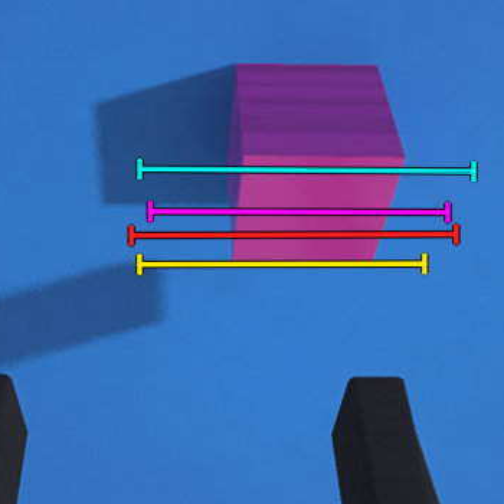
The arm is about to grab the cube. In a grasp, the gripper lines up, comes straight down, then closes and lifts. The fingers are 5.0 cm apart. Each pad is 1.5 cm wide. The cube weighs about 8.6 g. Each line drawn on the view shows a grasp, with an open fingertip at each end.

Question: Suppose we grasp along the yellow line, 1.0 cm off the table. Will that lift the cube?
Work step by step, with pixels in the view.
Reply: Open fingertips: [139, 264] and [424, 263]
Way in: clear.
Between the pads: nothing. They close 0.5 cm to the side of it.
Answer: No.
